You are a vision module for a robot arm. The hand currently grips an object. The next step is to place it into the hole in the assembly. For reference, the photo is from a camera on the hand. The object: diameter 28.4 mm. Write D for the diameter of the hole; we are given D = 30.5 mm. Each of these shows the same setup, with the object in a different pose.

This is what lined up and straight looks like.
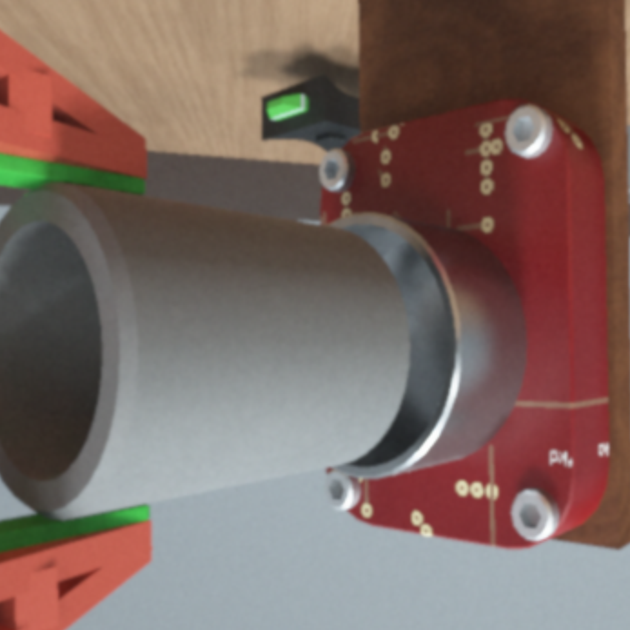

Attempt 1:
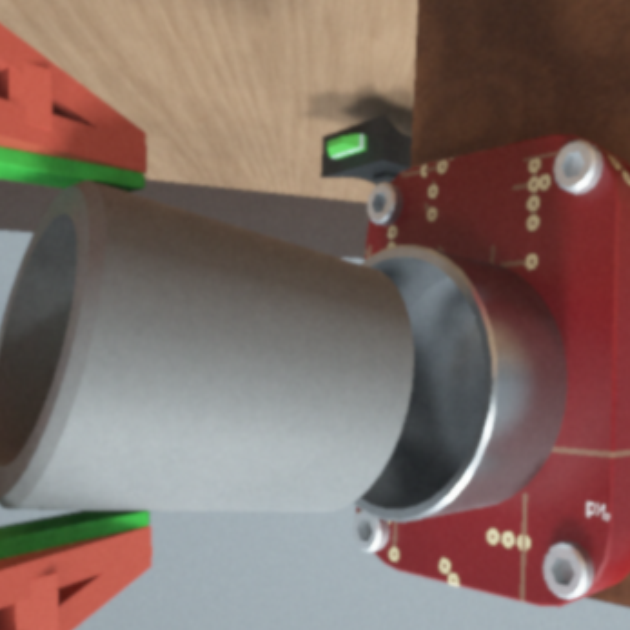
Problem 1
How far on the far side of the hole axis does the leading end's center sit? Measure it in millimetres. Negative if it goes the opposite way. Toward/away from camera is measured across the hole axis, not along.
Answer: 2

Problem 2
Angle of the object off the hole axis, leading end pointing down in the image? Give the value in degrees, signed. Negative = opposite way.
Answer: 7
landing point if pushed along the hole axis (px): (379, 386)

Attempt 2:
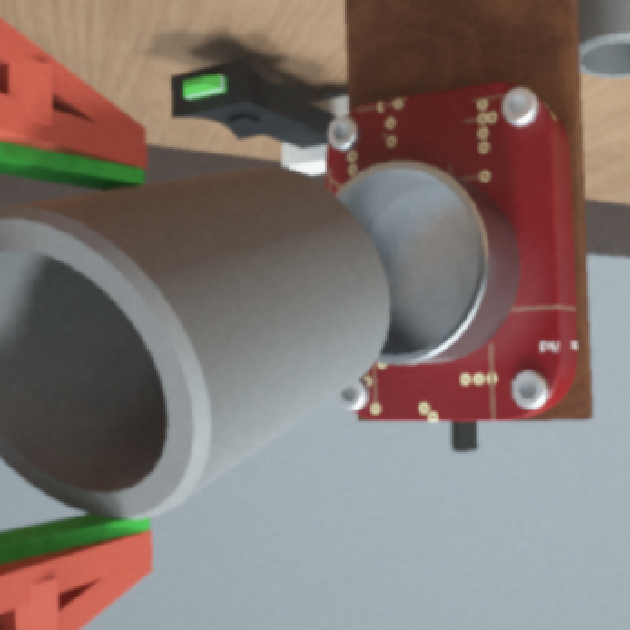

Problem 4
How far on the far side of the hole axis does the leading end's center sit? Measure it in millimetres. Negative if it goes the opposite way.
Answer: -5

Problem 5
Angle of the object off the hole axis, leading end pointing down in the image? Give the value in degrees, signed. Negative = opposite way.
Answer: -19
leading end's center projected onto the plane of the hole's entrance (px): (413, 300)

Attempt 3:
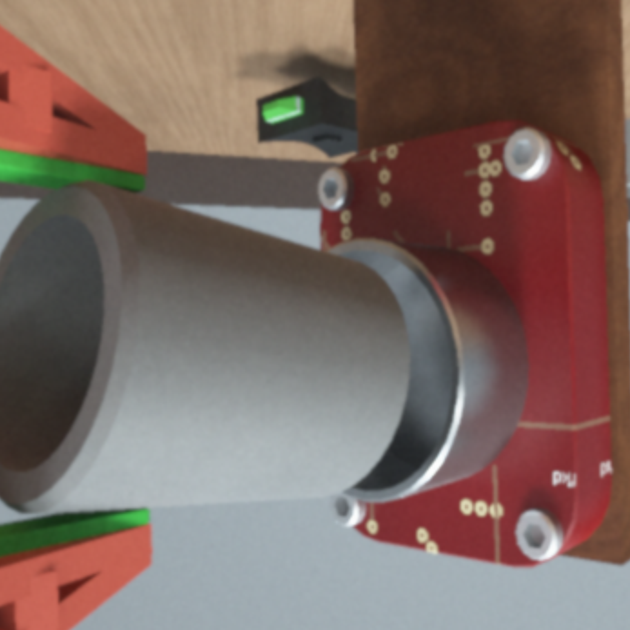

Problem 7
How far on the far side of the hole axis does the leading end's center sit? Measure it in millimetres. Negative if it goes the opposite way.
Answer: 0

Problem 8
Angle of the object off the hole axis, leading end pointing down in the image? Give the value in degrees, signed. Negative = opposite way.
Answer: 10
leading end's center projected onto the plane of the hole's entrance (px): (362, 371)

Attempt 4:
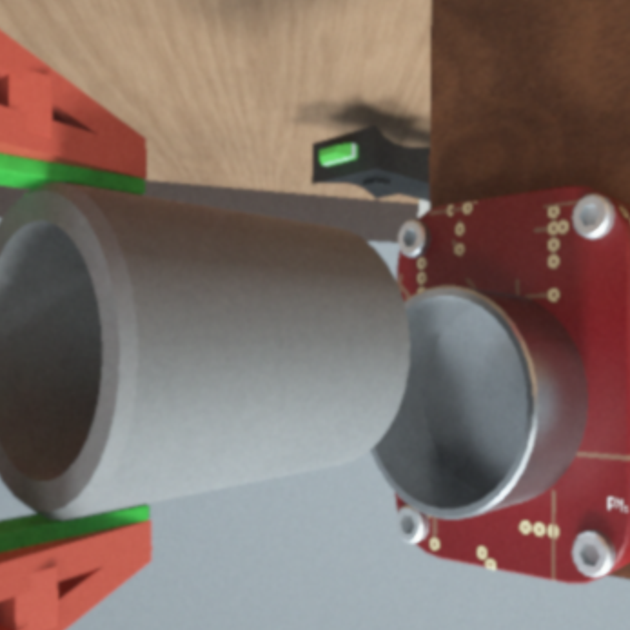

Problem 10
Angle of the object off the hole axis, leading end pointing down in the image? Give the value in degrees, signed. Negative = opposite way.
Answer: -2
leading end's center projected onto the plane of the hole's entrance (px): (439, 348)

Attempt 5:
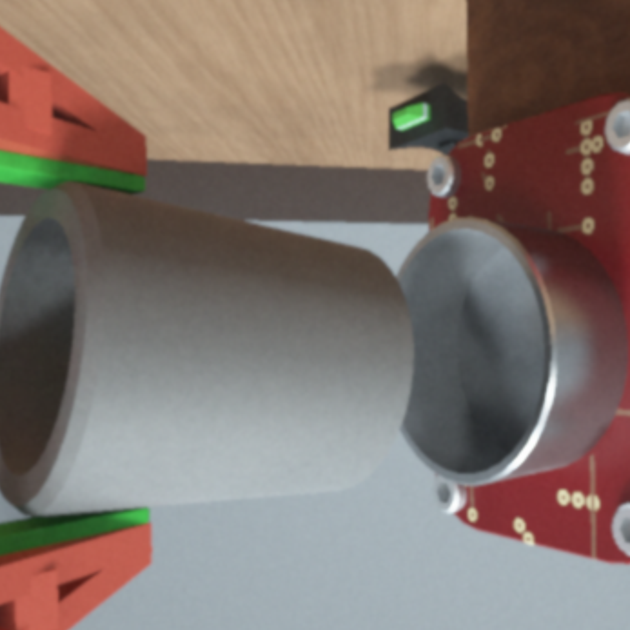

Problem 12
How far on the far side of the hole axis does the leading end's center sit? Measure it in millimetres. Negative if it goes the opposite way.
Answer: 6

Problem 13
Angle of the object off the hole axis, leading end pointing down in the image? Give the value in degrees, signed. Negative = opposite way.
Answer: 6
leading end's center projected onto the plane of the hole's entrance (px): (426, 362)

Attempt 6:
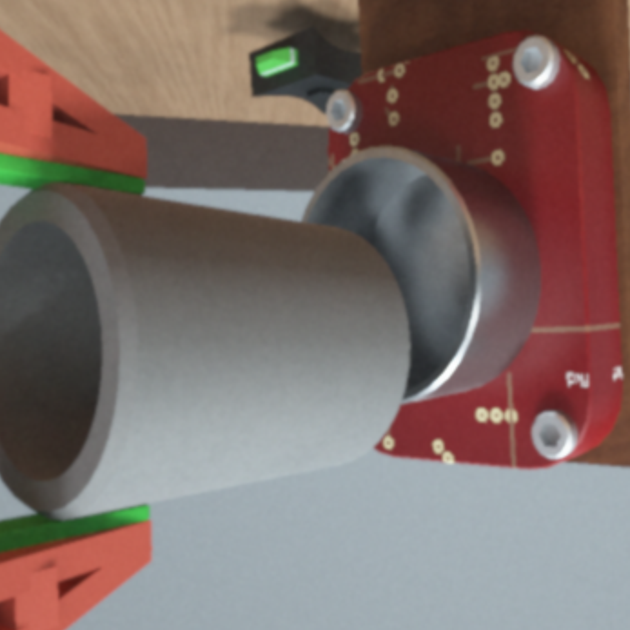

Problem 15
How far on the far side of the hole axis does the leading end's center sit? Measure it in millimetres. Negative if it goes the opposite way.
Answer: 0

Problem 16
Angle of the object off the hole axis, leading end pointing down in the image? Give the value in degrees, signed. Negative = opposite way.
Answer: 3
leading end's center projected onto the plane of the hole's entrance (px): (378, 341)

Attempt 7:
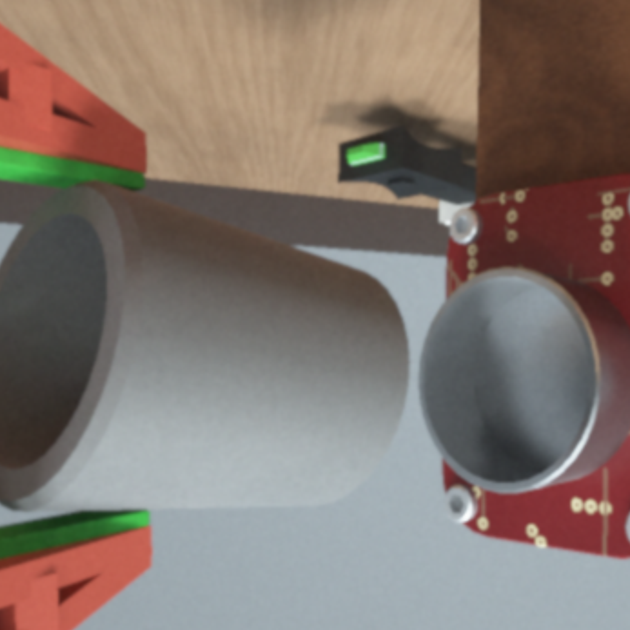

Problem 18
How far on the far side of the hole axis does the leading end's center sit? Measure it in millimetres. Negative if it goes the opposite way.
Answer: 6

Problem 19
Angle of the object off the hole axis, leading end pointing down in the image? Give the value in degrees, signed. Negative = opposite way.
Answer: 8
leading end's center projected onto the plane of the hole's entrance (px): (470, 381)
